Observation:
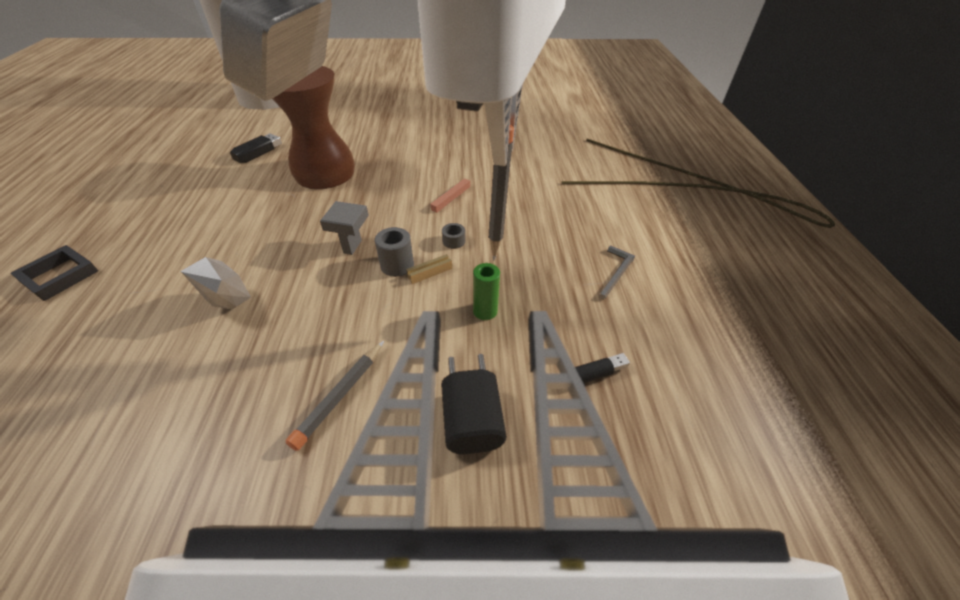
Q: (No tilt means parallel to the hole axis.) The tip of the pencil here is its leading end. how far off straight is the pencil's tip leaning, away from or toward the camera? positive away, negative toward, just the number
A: -9°
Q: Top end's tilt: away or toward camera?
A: away
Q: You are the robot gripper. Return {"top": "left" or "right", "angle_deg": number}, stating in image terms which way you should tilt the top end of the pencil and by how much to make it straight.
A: {"top": "left", "angle_deg": 2}
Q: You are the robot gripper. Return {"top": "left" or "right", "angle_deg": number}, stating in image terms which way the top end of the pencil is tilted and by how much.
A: {"top": "right", "angle_deg": 2}
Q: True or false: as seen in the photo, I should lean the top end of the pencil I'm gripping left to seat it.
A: True
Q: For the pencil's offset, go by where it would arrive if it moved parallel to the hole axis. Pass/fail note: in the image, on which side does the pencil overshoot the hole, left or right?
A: Right
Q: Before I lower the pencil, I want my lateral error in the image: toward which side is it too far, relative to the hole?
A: The right.
